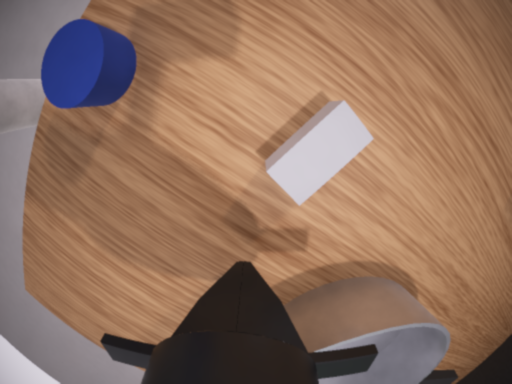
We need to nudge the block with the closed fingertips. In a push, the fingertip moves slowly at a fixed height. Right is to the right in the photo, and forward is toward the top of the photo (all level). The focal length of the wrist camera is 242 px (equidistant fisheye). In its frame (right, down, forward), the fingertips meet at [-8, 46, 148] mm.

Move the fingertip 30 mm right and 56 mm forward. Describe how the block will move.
It slides along with almost no turn.

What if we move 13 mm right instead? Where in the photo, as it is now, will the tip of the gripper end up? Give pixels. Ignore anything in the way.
[264, 264]

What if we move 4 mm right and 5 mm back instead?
[249, 269]
